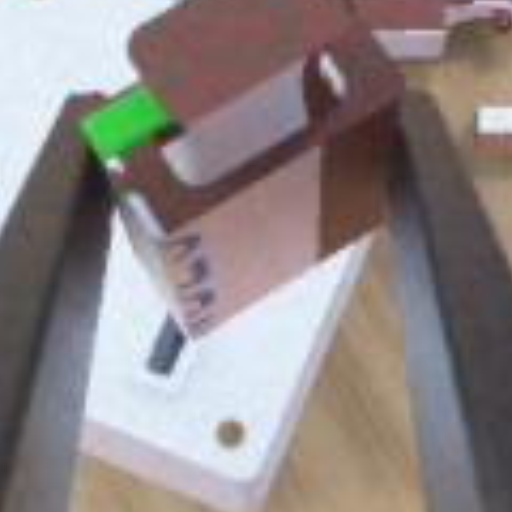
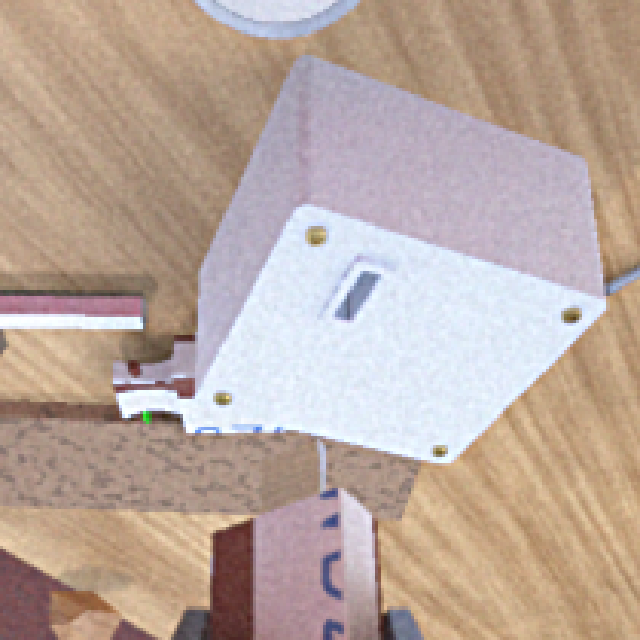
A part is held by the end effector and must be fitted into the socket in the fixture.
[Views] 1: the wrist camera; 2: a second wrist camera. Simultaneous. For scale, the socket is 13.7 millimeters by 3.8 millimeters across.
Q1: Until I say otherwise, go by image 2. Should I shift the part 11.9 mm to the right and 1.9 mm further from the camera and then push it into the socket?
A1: Not yet. Tilt the part's back end 3 degrees further from the camera, pivoting on its tip. Roll it 36 degrees anticlockwise, as seen from its back end. Then make that move, and push it straight in.

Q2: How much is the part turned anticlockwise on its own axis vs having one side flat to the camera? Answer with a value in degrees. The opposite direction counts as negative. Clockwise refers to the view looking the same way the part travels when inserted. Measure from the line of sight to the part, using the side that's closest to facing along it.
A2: +32

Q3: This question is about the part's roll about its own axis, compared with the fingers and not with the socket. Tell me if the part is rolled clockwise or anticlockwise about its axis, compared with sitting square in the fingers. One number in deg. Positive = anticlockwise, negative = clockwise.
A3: +32
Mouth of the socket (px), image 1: [176, 328]
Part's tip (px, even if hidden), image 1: [261, 265]
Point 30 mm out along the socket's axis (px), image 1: [163, 265]
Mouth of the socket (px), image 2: [356, 298]
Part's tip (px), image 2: [292, 453]
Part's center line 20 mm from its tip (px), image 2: [294, 552]
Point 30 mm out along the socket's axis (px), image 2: [360, 433]
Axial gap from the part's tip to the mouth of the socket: 35.1 mm
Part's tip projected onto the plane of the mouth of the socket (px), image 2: [292, 292]
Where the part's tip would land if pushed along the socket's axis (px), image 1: [261, 339]

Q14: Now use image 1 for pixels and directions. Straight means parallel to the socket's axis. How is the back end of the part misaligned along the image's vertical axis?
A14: Tilted down
